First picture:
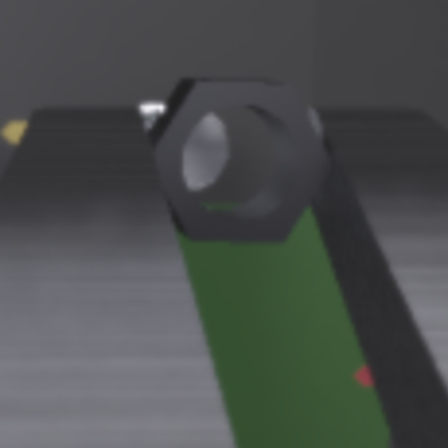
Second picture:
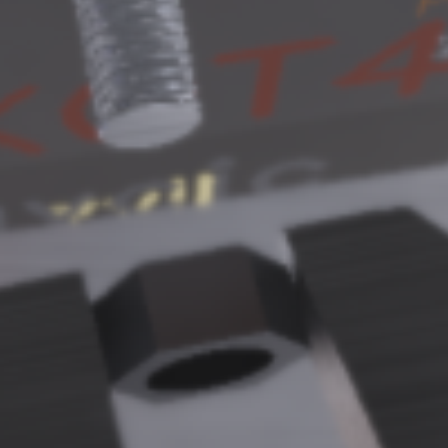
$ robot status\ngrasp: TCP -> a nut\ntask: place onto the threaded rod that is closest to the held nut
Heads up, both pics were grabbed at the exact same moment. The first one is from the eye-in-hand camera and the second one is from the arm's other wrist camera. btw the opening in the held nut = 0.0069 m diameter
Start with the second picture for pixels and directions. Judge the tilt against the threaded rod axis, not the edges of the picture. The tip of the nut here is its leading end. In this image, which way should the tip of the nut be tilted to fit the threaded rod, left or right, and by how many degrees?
Right, 3 degrees
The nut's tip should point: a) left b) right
b
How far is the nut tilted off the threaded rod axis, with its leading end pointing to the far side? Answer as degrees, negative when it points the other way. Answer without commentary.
2
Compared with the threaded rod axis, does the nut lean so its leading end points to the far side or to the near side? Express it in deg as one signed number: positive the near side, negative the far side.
-2
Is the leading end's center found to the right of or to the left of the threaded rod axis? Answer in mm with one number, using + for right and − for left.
0.4
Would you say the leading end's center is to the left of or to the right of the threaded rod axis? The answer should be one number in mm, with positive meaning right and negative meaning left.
0.4
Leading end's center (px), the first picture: [220, 154]
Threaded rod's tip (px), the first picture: [189, 148]
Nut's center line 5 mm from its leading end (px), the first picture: [240, 162]
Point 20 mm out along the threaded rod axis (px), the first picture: [282, 166]
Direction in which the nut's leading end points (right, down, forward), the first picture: [0.00, -0.04, 1.00]
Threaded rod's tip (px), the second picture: [150, 128]
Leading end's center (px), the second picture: [187, 282]
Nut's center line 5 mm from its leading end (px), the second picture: [208, 368]
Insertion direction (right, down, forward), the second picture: [-0.09, -0.92, 0.37]
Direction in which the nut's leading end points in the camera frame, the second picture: [-0.13, -0.90, 0.41]
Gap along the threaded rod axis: 9.4 mm
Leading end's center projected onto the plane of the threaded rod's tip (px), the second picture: [157, 127]
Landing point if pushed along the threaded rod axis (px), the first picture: [182, 147]
